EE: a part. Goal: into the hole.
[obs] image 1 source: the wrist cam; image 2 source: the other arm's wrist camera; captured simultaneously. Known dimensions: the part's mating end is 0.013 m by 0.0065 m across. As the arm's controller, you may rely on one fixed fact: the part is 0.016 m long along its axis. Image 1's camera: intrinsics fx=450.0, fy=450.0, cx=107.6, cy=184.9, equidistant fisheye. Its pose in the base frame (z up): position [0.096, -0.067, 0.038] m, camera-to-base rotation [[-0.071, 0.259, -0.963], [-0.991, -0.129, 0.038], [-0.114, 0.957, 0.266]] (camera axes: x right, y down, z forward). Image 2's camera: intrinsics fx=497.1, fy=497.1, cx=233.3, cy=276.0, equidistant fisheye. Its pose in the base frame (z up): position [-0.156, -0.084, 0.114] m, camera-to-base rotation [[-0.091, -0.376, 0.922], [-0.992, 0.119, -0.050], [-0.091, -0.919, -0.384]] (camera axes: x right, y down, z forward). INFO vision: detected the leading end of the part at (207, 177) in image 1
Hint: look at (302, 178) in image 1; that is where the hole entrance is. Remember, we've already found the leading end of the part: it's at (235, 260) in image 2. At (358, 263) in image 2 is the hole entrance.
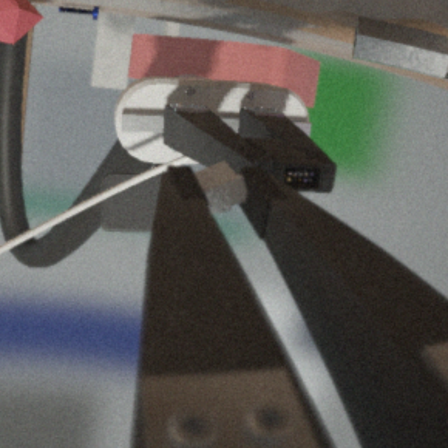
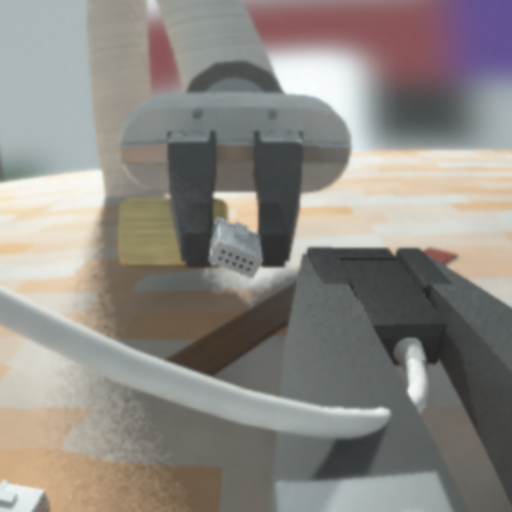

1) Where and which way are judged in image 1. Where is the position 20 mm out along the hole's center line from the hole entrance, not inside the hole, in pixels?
(330, 198)
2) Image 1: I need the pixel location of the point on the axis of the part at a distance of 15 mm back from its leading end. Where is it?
(219, 195)
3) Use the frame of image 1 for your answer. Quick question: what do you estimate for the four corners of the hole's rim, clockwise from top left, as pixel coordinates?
(285, 167), (321, 168), (318, 188), (282, 188)
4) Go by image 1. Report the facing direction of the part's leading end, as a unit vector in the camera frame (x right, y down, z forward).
[-0.02, -0.34, 0.94]
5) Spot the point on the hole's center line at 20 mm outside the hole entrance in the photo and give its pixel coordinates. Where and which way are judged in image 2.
(343, 237)
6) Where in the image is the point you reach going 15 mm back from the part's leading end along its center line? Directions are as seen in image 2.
(235, 238)
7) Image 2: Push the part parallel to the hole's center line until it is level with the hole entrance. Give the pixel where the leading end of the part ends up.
(235, 263)
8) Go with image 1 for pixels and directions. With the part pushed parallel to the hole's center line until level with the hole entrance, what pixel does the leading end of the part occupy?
(206, 175)
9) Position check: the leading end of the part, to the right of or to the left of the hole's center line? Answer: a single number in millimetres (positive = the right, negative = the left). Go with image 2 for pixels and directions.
-31
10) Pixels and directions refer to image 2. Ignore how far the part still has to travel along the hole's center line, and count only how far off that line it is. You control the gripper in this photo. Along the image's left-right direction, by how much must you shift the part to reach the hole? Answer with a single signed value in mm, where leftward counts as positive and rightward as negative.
-31 mm
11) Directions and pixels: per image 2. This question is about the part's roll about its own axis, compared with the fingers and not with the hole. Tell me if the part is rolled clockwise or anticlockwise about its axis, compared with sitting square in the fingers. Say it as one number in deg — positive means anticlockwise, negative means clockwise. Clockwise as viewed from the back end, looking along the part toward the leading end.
23.5
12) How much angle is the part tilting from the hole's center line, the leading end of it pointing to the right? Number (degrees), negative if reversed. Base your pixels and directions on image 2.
-0.8
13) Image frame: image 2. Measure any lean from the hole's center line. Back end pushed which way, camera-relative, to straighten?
Away from the camera.
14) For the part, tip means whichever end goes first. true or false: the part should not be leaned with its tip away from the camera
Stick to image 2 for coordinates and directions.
true
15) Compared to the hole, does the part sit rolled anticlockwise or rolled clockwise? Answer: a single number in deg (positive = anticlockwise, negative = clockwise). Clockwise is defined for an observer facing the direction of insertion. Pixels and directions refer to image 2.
23.5
